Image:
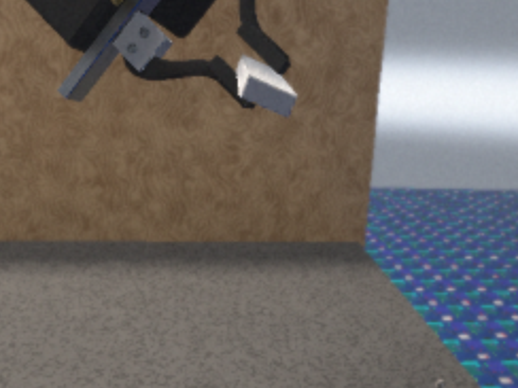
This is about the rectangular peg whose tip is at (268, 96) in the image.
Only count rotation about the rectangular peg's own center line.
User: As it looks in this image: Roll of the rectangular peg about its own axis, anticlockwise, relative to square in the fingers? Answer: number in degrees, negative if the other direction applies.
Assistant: 20
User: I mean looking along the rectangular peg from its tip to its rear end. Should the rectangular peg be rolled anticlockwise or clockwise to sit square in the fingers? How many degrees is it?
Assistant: 20° clockwise
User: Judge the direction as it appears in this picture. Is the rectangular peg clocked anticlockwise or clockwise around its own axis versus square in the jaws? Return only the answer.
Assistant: Anticlockwise
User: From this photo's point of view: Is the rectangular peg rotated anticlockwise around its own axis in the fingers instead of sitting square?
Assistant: Yes
